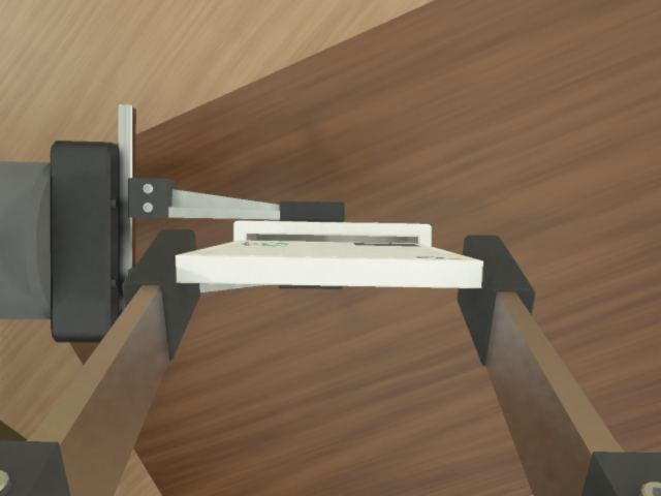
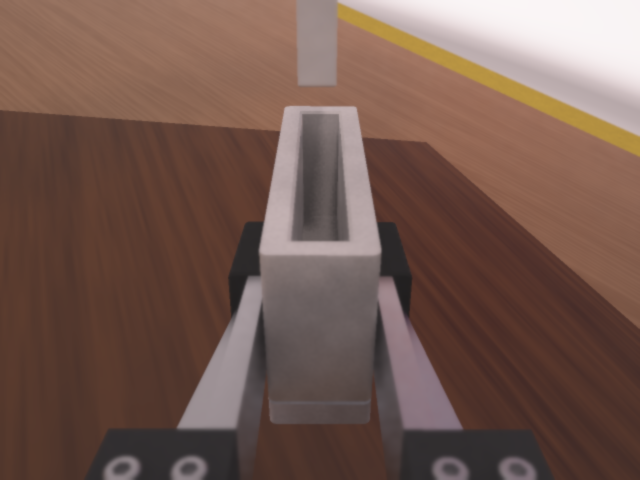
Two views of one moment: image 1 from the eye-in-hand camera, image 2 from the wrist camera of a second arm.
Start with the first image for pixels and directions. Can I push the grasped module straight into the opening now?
Yes. It's lined up and straight, so push it straight in.
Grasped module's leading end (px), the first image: [329, 249]
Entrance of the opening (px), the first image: [332, 247]
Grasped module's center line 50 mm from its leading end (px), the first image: [329, 259]
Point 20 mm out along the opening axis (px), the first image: [332, 250]
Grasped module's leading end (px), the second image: [318, 42]
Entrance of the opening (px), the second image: [320, 160]
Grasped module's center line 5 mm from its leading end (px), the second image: [318, 16]
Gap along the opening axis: 27.0 mm
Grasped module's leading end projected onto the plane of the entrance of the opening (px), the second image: [318, 162]
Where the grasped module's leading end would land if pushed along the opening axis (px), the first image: [329, 246]
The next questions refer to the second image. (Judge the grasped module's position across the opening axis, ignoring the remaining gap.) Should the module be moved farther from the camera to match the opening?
Yes
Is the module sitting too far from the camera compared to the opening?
No
